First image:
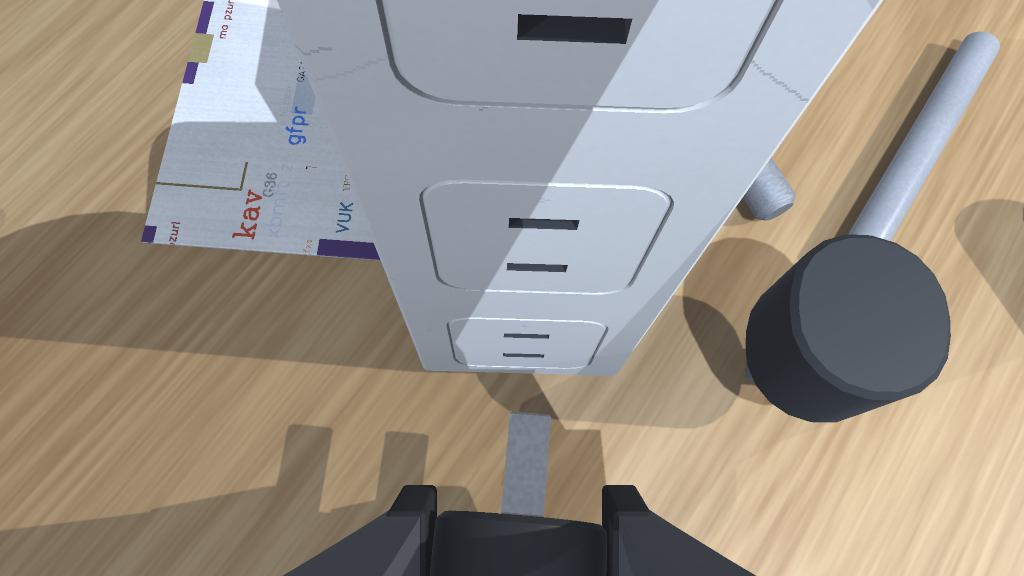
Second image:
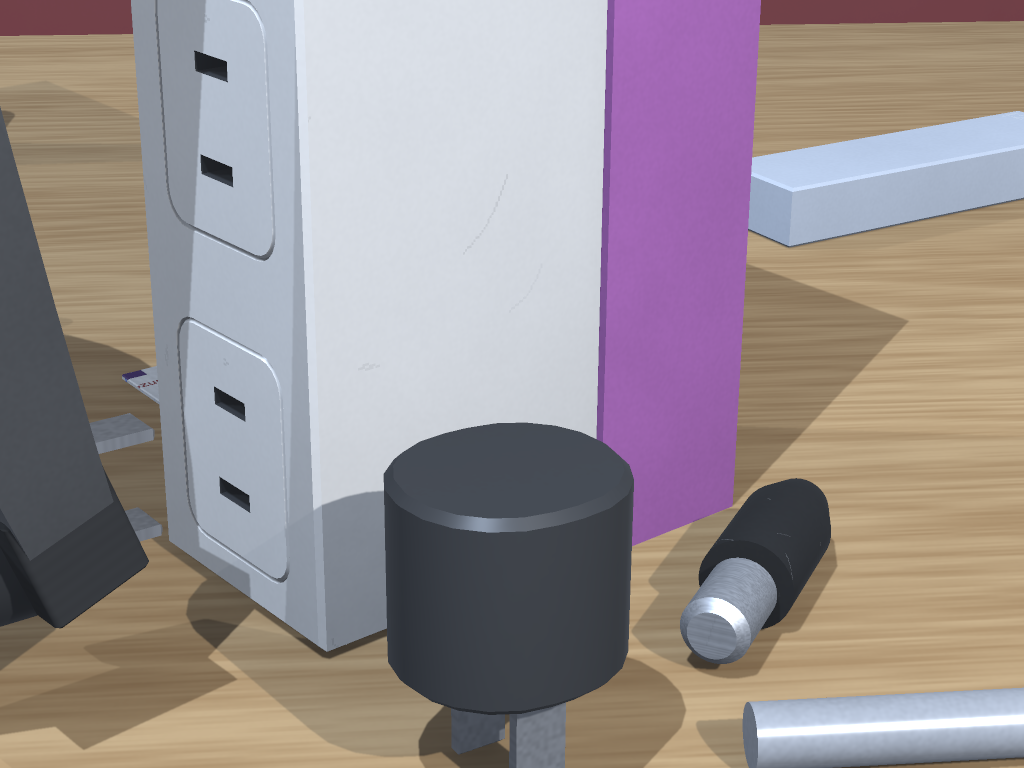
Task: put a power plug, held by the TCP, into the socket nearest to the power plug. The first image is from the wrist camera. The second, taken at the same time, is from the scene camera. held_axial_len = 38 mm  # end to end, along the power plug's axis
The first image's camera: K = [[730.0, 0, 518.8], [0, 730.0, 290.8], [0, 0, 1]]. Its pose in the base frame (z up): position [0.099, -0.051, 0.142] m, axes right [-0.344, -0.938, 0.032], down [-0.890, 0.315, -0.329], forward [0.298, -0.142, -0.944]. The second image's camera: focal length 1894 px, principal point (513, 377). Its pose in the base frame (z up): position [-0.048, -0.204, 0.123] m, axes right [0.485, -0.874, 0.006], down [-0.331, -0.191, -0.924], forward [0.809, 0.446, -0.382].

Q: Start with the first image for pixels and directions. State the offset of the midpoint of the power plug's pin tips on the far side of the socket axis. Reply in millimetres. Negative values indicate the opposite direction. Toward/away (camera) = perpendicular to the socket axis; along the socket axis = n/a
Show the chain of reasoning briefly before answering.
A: The first image: tip at (529, 420), socket at (524, 346)
The second image: tip at (148, 473), socket at (232, 449)
Let g be the gap along the axis, d the offset away from the first image's camera, and s the offset to the right in the first image
s ≈ 1.0 mm
In the first image it looks 12.0 mm out along the axis: 0.97 g + 0.26 d = 12.0
In the second image it looks -0.2 mm across the axis (down is positive): 0.9 d + 0.43 s = -0.2
Solving: g = 12.6 mm, d = -0.7 mm
Final answer: -0.7
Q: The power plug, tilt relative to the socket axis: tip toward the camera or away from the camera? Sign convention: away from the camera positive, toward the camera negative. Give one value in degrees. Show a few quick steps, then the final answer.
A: If it were straight, the power plug would be seen about 81° from end-on
It's seen about 80° from end-on
Its rear end leans 81 - 80 = 1° toward the camera, so its tip points away from the camera
Final answer: 1
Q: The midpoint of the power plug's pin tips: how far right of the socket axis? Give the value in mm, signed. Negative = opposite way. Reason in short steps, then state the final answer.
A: Tip at (529, 420), socket at (524, 346)
Gap along the axis ≈ 12.6 mm
Pushed straight in, it lands at (531, 345)
Its miss has a component of 6.2 px right
Scale that way ≈ 5.95 px/mm
Offset = 6.2 / 5.95 = 1.0 mm
Final answer: 1.0
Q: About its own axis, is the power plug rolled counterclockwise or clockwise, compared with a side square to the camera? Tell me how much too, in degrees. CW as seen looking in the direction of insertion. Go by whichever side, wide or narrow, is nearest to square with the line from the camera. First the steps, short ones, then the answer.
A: Across its tip, its midline runs from (510, 418) to (549, 422)
Square to the camera, that would run from (510, 418) to (549, 422)
So it's rolled about 0°
Final answer: 0°
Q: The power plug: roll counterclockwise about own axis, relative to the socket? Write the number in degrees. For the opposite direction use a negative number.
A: 2
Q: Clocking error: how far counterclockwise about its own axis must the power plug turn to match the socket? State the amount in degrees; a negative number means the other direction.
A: -2
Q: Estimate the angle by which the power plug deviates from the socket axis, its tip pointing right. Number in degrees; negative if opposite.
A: 4
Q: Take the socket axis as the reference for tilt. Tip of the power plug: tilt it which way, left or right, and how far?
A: 4° to the left
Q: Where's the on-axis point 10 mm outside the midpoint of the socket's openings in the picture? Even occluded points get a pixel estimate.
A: (523, 405)
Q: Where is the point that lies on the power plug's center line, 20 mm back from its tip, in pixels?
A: (519, 551)
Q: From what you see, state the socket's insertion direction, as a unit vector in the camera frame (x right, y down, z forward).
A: [0.02, -0.94, 0.33]
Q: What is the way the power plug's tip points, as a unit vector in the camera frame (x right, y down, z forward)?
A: [0.08, -0.94, 0.34]
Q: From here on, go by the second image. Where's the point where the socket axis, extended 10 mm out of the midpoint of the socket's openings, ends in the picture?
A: (163, 470)
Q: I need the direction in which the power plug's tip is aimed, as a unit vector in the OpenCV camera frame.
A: [0.81, -0.22, 0.55]
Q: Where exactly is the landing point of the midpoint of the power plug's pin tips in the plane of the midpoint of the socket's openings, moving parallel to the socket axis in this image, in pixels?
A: (236, 446)
